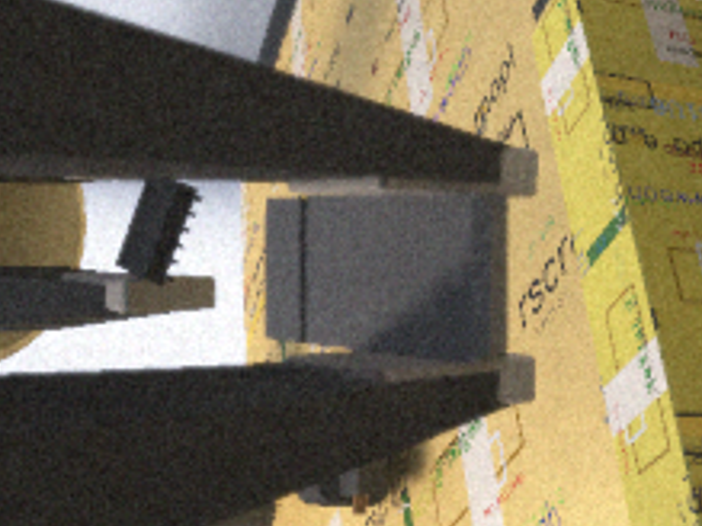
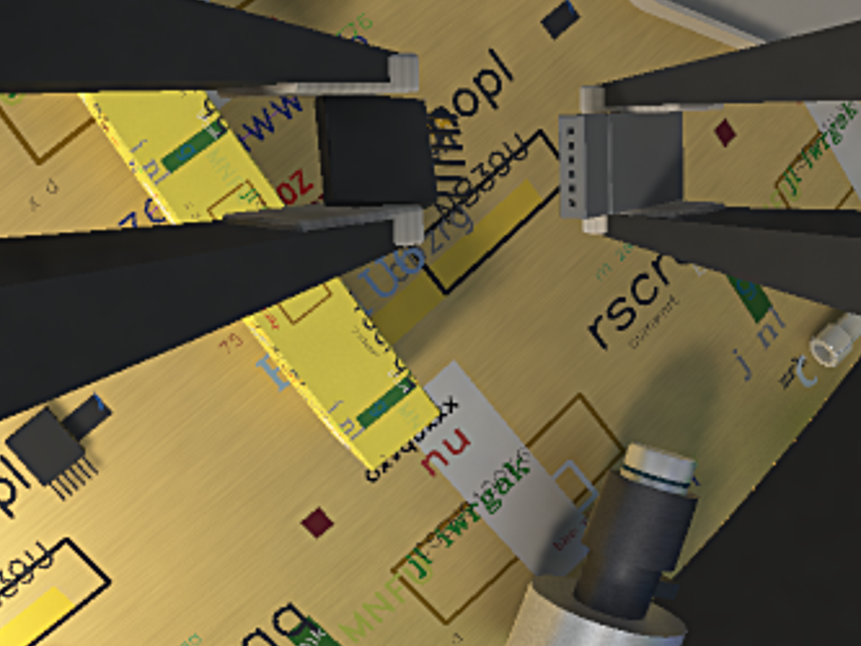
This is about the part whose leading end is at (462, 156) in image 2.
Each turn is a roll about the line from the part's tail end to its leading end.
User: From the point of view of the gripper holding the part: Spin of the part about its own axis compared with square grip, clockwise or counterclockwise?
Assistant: counterclockwise
